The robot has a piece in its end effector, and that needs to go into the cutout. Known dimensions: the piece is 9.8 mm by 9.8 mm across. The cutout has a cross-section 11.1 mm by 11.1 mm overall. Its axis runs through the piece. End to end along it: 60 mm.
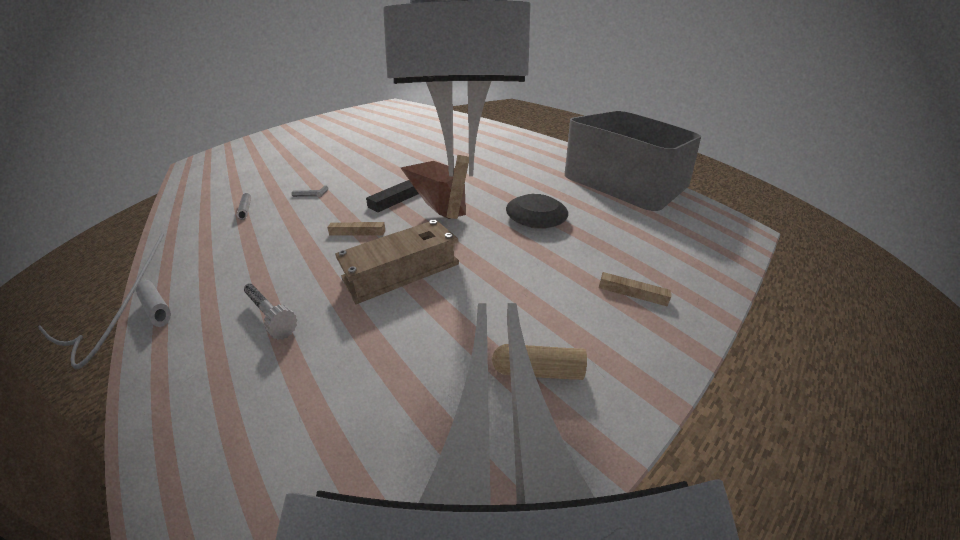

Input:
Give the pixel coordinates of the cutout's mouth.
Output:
(426, 235)
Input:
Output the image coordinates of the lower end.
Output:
(452, 214)
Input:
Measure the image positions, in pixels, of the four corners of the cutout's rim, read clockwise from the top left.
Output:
(417, 234), (429, 230), (435, 236), (423, 240)
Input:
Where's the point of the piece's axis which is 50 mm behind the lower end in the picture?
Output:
(461, 168)
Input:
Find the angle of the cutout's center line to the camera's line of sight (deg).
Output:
59°
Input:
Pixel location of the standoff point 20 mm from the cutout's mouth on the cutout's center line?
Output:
(424, 213)
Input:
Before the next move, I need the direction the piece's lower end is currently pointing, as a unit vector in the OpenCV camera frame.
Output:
[-0.19, 0.62, 0.76]
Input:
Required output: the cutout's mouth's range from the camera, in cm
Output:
29.5 cm
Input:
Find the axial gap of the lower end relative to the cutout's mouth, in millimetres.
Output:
4 mm
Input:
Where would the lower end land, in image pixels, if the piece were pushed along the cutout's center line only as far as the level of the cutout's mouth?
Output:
(452, 218)
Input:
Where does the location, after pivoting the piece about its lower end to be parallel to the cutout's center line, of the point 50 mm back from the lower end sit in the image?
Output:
(450, 161)
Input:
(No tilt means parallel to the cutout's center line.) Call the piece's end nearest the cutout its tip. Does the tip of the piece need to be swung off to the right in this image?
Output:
Yes.
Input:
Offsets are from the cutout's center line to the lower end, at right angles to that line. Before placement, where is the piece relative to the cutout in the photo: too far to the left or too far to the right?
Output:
It's too far to the right.
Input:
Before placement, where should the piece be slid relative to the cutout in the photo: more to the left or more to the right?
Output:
It should be slid more to the left.
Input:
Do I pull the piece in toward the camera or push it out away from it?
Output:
Pull it in toward the camera, 27 mm.
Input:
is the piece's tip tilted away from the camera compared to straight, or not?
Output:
yes
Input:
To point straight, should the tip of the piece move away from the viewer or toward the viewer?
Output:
toward
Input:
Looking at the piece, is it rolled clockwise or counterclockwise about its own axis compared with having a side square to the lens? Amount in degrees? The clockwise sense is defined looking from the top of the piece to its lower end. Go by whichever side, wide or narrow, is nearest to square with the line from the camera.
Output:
Can't tell exactly from this view: probably between 21° clockwise and 18° counterclockwise. I'd look again from closer, or from another side.
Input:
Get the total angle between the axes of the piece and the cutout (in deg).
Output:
18°
